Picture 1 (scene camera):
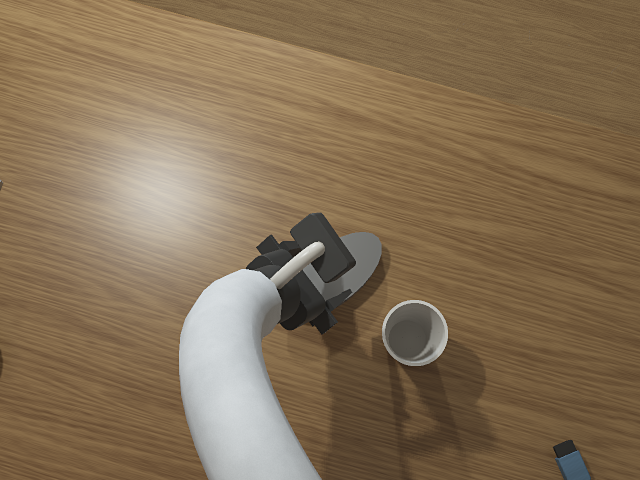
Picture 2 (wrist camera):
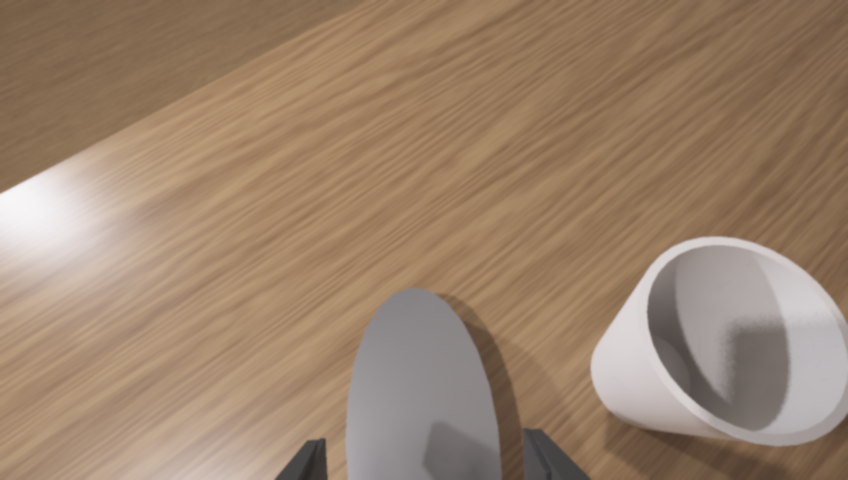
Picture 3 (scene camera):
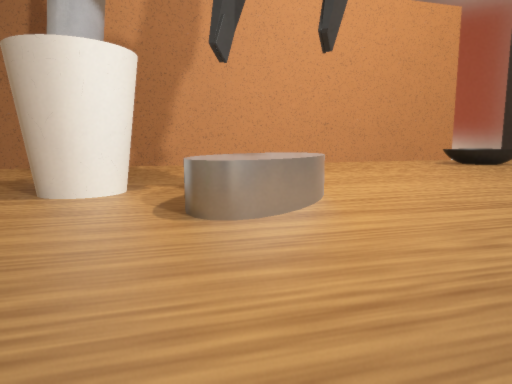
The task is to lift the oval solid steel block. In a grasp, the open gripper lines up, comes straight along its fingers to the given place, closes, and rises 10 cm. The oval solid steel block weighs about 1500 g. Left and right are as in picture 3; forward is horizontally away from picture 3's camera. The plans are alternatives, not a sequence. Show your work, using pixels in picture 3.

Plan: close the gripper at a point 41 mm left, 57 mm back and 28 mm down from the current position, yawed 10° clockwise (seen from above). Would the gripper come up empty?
Open fingertips: (134, 85) and (239, 71)
Their height above the table: 61 mm
Way in: clear.
Between the pads: nothing. They close 63 mm to the side of it.
Answer: Yes.

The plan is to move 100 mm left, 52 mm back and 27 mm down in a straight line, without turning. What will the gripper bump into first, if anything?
Path of the gripper's tip: (268, 48) to (59, 80)
Height above the table: 89 mm to 61 mm
After 64 mm, a finger hits the cup at (117, 45).
Answer: The cup
